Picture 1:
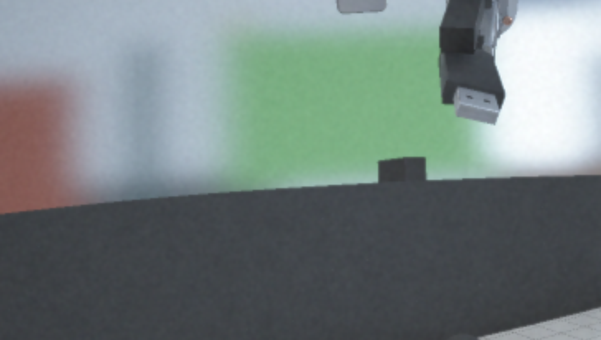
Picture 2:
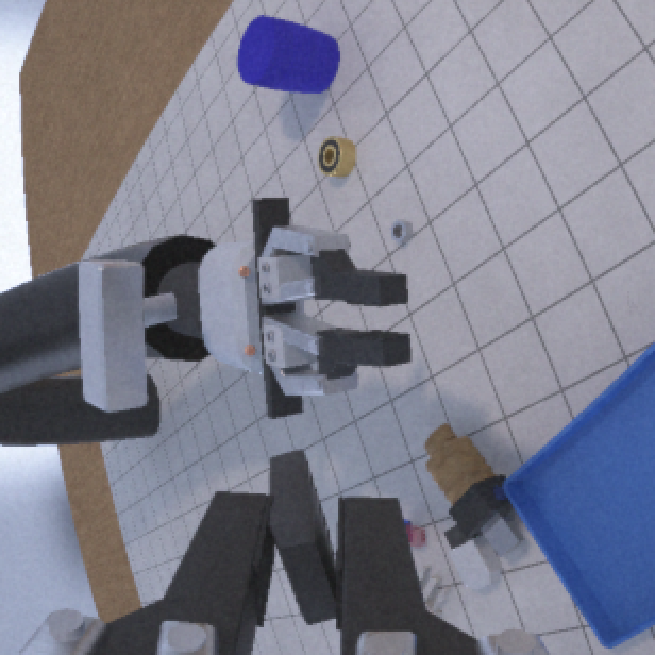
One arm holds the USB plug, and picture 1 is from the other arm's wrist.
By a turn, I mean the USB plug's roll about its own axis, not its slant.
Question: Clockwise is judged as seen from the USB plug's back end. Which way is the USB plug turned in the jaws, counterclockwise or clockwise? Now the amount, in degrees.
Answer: 16.5 degrees counterclockwise
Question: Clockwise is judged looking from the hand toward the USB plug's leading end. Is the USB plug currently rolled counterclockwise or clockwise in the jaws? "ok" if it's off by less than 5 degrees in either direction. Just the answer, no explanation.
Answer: counterclockwise
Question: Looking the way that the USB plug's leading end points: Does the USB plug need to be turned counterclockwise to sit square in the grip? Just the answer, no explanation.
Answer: no
